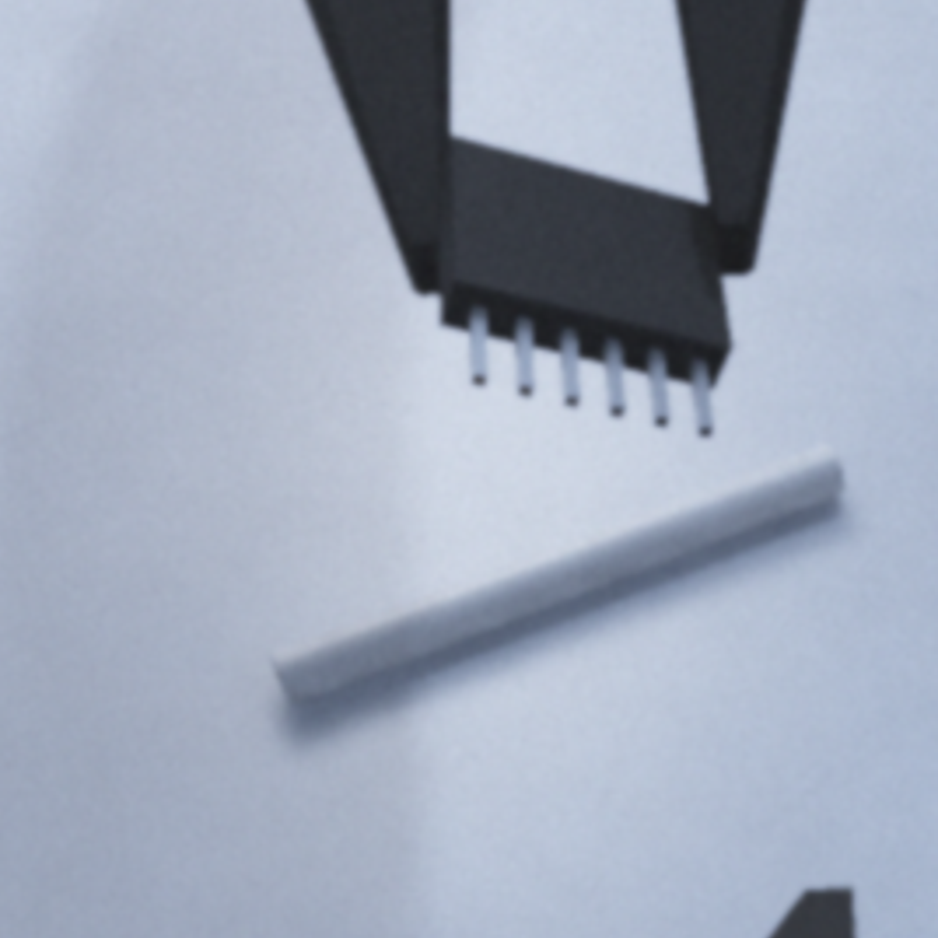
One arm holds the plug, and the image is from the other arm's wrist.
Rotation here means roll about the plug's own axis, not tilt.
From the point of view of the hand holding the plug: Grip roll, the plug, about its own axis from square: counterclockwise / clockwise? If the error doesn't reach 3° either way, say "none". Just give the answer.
Counterclockwise

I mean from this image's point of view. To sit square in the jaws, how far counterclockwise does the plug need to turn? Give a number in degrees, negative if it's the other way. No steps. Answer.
22

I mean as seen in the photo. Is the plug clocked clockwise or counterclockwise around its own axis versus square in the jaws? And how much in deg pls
Clockwise, 22°
